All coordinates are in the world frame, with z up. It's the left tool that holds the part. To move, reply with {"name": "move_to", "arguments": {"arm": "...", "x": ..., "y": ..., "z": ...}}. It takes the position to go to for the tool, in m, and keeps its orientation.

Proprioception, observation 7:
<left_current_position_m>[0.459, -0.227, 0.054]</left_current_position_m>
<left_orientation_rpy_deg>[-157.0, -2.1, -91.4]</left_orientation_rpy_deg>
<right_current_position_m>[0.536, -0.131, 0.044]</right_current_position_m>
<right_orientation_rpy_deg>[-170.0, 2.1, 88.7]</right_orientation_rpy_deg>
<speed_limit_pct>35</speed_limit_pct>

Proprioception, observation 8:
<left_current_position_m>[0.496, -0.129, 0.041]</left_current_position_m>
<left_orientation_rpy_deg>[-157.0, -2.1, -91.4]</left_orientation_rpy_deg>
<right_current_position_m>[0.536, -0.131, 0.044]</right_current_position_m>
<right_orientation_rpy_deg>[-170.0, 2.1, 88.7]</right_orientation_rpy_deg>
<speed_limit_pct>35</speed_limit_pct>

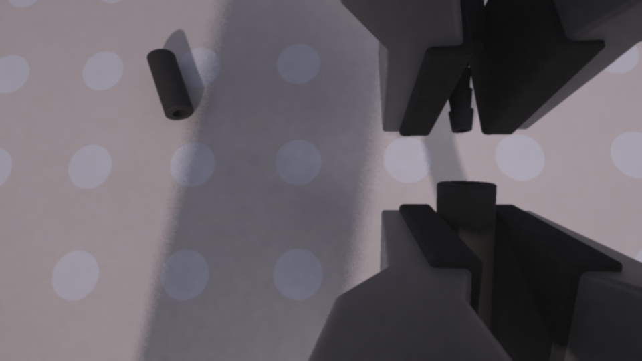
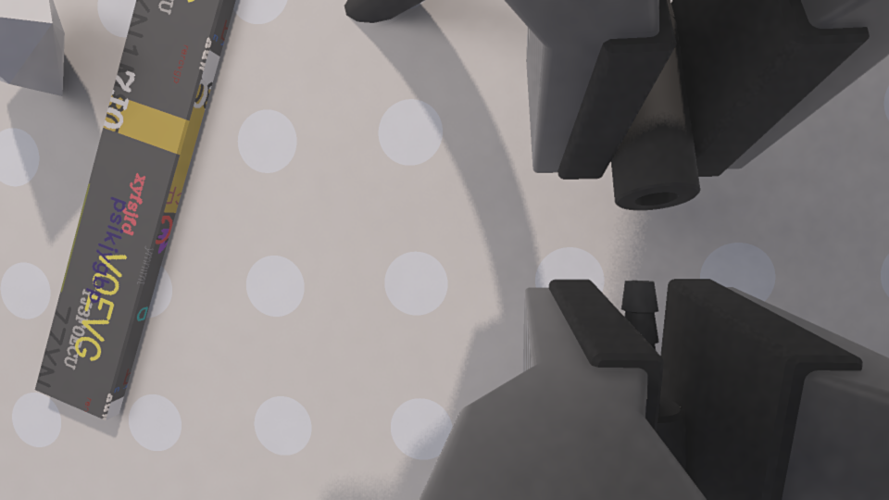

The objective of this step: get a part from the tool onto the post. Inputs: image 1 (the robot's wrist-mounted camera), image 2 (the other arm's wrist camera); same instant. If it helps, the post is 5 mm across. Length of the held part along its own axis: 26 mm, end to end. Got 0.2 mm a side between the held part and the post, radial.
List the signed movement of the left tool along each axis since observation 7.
[0.037, 0.098, -0.013]
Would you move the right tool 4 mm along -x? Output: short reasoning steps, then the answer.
Now at [0.536, -0.131, 0.044]
Move by [-0.004, 0.000, 0.000]
x: 0.536 - 0.004 = 0.532
y: -0.131 + 0.000 = -0.131
z: 0.044 + 0.000 = 0.044
So: {"name": "move_to", "arguments": {"arm": "right", "x": 0.532, "y": -0.131, "z": 0.044}}
